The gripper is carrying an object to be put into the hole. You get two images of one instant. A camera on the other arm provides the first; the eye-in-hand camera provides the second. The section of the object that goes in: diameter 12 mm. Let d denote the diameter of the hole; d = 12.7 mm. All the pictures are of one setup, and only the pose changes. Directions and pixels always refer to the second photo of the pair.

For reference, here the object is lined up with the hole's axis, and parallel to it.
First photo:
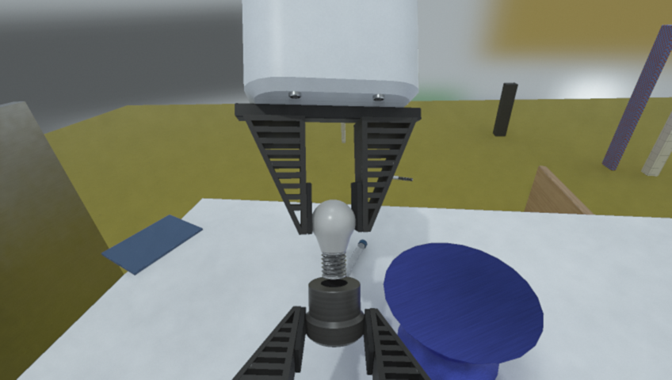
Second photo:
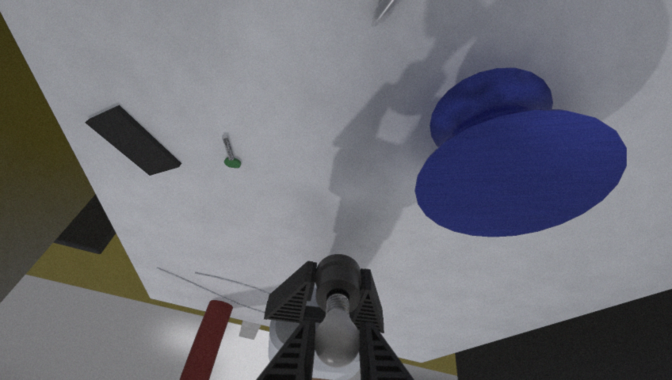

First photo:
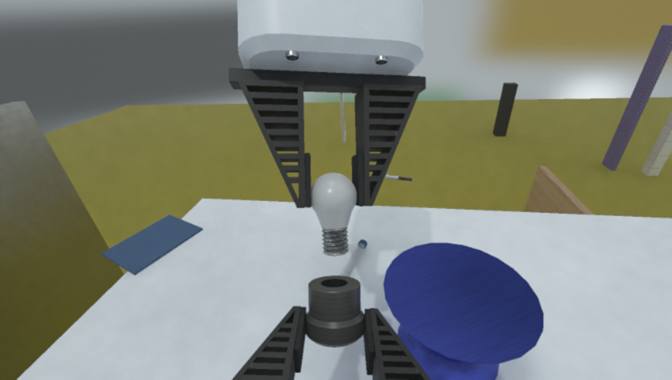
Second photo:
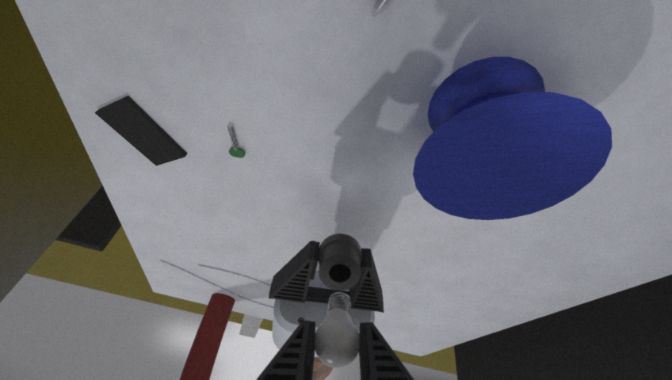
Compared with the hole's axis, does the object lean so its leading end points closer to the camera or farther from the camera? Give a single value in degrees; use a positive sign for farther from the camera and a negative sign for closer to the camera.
-4

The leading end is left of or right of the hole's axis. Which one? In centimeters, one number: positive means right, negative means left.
0.0

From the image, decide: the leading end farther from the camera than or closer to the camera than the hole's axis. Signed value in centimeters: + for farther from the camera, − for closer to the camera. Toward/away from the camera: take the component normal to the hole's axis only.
+0.6

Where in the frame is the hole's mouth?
(339, 273)

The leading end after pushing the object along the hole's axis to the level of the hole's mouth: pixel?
(340, 281)
